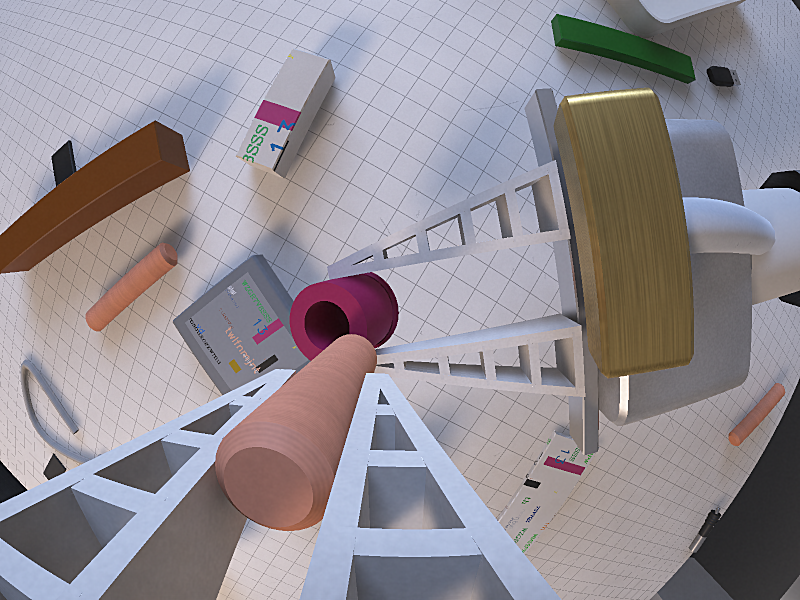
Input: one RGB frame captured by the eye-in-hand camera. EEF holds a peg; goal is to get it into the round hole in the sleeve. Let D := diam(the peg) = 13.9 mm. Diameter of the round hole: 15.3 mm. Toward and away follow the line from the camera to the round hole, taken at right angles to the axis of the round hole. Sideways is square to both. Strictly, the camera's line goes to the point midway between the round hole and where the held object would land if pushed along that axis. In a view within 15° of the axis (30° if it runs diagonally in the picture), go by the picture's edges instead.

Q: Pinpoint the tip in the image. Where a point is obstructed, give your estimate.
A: (353, 357)
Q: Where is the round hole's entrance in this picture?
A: (326, 326)
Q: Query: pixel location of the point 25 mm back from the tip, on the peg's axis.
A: (338, 379)
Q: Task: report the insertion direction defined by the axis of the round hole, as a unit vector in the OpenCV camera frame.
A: [0.30, -0.17, 0.94]
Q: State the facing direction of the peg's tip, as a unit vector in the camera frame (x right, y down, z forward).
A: [0.01, -0.04, 1.00]
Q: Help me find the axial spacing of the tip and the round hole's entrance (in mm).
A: 3 mm
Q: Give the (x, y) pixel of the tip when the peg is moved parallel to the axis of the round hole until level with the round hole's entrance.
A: (357, 354)
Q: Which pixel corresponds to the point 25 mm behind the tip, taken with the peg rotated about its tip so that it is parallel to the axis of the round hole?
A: (307, 390)
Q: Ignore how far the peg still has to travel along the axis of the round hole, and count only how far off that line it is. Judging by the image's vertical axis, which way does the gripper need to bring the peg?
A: Up
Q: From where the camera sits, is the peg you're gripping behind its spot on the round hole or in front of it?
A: In front
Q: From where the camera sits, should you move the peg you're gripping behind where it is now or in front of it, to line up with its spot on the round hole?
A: Behind
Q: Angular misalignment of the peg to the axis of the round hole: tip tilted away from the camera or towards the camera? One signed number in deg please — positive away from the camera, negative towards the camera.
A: 18
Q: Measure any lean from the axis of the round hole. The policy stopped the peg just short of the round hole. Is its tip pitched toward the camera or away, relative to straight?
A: Its tip is pitched away from the camera.
